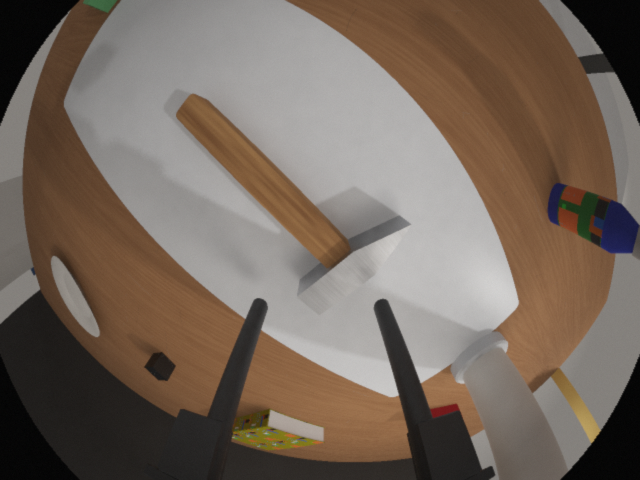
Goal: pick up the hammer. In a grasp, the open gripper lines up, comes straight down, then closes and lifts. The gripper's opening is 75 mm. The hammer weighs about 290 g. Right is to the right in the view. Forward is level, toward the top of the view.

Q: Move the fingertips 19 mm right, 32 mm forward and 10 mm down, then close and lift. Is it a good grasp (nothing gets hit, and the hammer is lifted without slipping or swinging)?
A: Yes.

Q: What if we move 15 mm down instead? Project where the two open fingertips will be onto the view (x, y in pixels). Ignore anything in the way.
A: (272, 292) and (369, 293)
